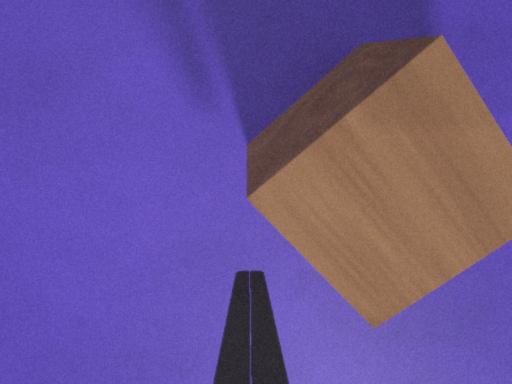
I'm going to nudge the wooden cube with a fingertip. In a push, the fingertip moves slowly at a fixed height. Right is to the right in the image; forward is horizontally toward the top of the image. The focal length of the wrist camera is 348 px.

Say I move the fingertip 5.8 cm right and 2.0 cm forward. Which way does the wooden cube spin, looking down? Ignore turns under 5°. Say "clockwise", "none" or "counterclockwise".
counterclockwise

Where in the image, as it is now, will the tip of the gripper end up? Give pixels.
(405, 226)

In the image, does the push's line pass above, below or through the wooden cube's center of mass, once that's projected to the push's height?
Below it
